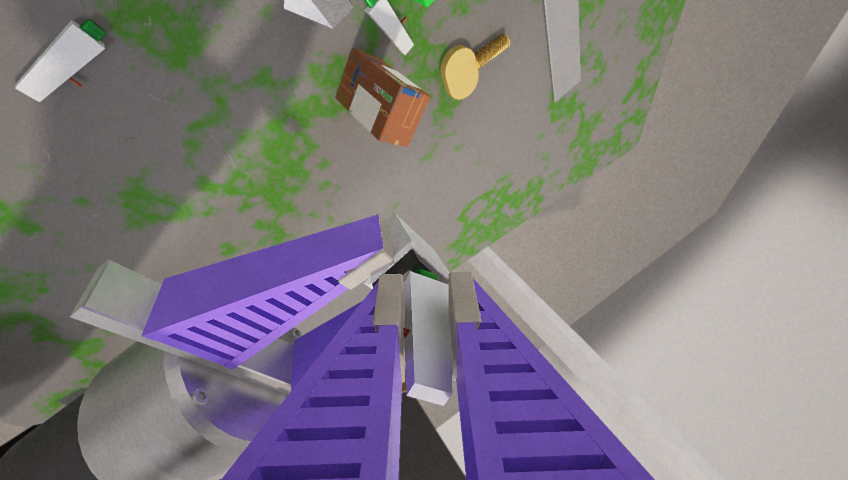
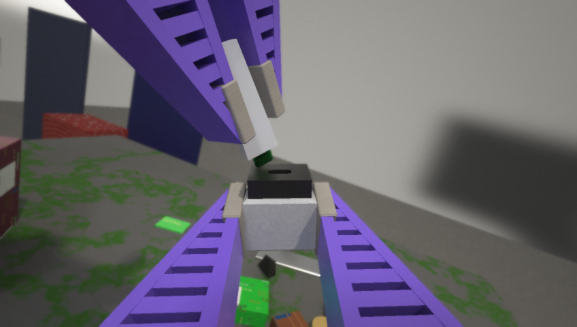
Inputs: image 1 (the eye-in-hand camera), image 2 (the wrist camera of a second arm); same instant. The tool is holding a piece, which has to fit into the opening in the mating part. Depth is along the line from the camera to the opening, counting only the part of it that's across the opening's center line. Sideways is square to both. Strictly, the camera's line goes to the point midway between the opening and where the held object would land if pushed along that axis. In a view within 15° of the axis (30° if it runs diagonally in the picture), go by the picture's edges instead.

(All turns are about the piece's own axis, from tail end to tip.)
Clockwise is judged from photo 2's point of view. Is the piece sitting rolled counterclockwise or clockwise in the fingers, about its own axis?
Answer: clockwise
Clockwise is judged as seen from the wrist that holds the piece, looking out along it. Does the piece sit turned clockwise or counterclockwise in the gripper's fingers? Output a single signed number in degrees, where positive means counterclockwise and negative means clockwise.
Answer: -25.5
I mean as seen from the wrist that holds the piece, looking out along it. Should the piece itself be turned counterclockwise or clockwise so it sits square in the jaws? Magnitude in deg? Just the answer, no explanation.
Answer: counterclockwise, 25.5°
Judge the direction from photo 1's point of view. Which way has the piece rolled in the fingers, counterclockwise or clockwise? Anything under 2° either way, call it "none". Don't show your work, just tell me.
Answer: clockwise
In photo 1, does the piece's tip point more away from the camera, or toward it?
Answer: away
